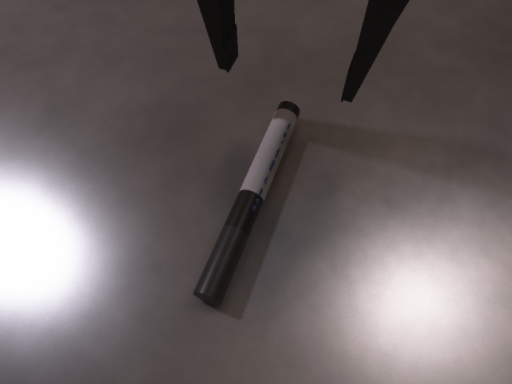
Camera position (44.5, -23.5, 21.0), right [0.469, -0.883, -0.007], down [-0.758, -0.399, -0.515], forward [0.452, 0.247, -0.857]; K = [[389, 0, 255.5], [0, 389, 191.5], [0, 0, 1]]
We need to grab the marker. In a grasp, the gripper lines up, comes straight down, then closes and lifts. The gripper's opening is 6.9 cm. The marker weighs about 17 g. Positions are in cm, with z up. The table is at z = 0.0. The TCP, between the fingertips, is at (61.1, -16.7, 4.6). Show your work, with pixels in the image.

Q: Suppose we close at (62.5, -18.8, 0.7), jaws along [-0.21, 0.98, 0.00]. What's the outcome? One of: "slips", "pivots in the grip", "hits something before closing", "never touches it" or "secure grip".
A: Open fingertips: (272, 108) and (371, 128)
Their height above the table: 0.7 cm
Way in: clear.
The fingers overlap it by 0.9 cm from their tips.
Width at the pads: 1.6 cm
Once gripped, the pads press on it about 10° from head-on.
Weight: about 17 g
Center of mass: (253, 191), 6.7 cm horizontally from the middle of where it's gripped
The pads can hold that.
Answer: secure grip
